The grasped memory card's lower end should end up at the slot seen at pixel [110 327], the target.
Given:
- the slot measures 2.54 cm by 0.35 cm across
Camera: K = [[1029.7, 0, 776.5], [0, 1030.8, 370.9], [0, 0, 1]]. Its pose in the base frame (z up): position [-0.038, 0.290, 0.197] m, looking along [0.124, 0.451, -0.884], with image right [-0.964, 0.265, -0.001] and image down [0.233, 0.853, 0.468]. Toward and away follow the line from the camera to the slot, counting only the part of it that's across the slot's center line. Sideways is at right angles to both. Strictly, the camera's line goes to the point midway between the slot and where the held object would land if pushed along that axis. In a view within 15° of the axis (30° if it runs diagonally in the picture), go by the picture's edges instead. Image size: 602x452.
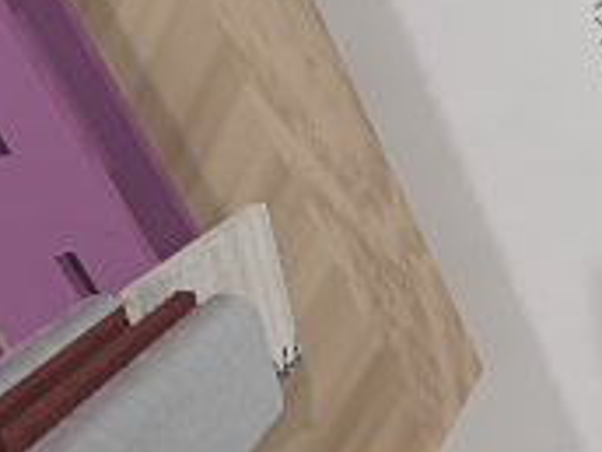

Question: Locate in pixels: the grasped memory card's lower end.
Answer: (277, 283)

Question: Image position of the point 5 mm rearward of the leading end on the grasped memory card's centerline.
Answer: (262, 297)

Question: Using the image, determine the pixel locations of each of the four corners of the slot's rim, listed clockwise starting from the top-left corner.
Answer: (53, 257), (73, 251), (163, 393), (144, 398)

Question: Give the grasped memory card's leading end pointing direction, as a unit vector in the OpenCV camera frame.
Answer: [0.00, -0.45, 0.89]

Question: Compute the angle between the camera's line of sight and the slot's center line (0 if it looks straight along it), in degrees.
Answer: 41

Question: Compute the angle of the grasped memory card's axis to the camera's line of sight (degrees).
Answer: 34

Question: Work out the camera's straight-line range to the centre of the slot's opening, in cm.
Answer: 19.3 cm

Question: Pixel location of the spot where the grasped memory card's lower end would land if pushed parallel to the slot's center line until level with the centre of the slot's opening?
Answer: (303, 259)

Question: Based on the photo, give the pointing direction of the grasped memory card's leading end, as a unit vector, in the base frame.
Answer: [0.00, 0.01, -1.00]

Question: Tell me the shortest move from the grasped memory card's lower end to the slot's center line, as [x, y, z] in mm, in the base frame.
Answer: [34.7, 2.3, 0.0]

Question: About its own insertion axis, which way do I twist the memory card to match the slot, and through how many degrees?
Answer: Counterclockwise, through 15 degrees.

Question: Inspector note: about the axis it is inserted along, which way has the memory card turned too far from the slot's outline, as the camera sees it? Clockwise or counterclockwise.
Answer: clockwise

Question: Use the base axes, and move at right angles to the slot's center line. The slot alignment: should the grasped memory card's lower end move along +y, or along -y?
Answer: +y

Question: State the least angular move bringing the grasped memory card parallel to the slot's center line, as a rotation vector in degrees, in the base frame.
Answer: [-1, 0, 0]

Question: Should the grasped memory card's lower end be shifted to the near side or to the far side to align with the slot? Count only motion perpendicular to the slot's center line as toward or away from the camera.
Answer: far side

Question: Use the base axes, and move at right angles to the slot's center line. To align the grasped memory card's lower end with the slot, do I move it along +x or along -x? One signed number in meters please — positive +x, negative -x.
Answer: 0.0347

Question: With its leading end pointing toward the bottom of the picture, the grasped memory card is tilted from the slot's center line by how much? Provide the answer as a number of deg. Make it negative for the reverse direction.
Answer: 1
